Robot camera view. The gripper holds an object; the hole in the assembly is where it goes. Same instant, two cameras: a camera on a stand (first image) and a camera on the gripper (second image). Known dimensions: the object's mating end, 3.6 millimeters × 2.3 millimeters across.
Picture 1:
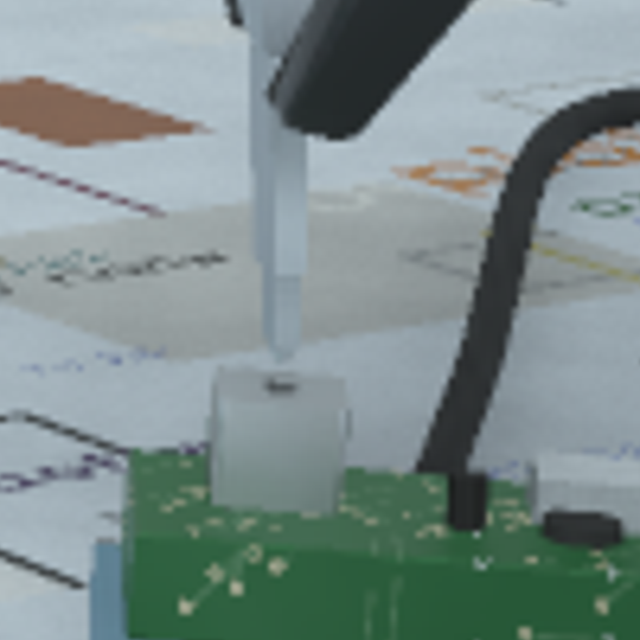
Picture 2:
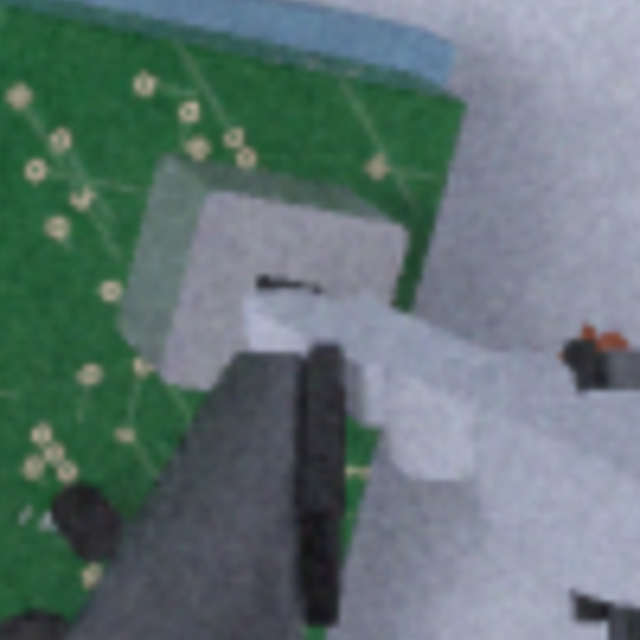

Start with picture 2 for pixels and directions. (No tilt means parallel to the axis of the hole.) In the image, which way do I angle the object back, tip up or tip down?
Tip up
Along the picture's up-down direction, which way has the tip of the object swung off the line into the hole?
Downward
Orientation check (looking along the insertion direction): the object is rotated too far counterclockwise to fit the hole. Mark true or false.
True
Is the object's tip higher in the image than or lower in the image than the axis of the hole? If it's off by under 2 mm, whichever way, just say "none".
none
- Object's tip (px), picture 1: (282, 360)
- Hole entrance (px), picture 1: (281, 388)
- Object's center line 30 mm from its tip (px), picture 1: (275, 21)
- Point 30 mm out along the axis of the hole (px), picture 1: (315, 50)
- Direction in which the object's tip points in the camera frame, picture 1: [0.00, 0.95, 0.32]
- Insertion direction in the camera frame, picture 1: [-0.11, 0.95, 0.28]
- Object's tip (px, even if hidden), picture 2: (262, 305)
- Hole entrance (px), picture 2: (285, 304)
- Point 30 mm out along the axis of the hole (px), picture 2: (475, 467)
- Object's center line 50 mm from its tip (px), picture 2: (621, 484)
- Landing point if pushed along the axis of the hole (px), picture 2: (246, 291)
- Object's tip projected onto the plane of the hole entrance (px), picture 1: (279, 394)
